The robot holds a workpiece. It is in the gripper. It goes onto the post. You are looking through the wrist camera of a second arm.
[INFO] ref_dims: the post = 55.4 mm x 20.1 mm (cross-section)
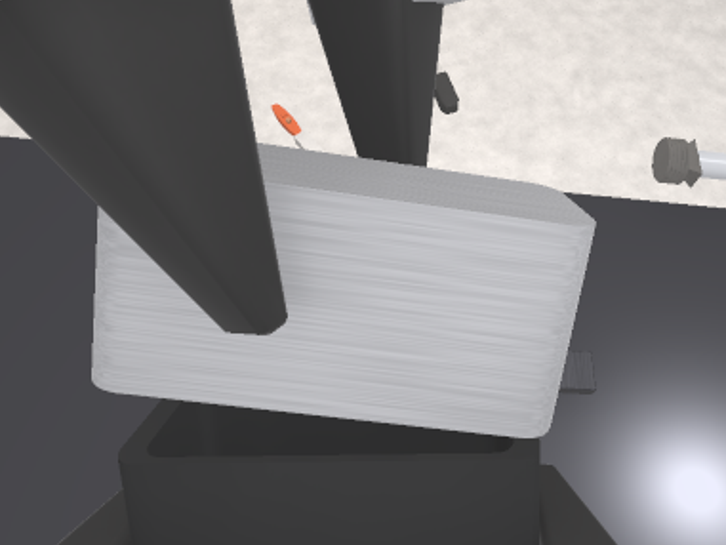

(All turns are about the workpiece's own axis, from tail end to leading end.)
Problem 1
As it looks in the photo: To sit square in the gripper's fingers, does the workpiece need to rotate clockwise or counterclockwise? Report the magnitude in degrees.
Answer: clockwise, 26.6°
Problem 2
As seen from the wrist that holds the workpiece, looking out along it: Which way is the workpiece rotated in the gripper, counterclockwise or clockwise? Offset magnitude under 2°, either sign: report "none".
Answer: counterclockwise
